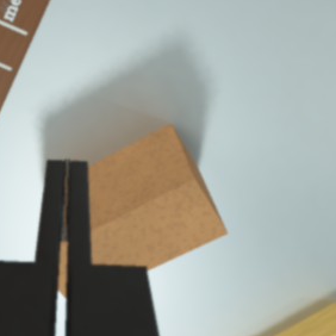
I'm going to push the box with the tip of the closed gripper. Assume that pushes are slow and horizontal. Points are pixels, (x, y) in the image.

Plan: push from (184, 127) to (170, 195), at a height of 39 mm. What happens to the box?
It slides, and turns clockwise by about 25° (seen from above).
